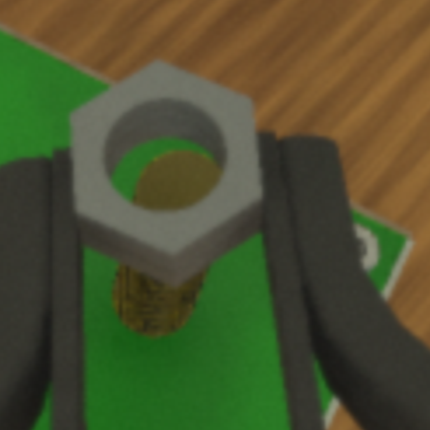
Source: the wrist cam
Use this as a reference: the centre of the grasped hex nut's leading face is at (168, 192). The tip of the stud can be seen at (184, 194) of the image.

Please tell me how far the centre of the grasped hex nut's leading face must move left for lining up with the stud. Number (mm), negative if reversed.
-2
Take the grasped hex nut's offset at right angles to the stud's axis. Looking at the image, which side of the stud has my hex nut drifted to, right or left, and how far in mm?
Left, 2 mm
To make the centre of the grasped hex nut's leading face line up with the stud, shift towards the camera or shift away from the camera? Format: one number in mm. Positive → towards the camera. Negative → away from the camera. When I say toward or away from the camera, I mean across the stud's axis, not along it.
-5
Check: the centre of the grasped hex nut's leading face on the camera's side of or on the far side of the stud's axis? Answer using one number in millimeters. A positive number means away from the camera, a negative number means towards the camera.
-5
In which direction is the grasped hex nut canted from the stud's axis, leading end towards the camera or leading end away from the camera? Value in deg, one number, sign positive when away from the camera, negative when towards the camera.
-0.8
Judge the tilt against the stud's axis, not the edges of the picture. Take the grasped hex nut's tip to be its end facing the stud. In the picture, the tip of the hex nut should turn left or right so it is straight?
left
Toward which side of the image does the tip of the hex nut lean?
Right
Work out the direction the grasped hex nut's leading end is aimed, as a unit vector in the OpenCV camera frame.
[0.04, 0.47, 0.88]
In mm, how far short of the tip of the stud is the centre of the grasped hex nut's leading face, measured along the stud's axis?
12 mm
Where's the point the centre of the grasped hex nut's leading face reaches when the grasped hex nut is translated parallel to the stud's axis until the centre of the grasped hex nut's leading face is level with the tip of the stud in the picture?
(156, 232)
